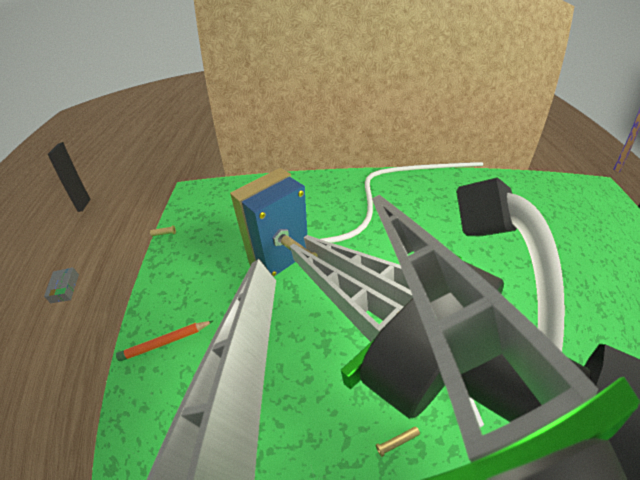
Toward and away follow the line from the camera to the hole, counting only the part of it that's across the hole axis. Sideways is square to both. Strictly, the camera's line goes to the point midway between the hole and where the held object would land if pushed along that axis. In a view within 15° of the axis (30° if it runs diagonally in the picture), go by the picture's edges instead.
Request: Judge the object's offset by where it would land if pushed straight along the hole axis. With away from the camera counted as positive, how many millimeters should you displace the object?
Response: 13.7 mm
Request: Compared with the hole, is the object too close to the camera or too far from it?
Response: Too close
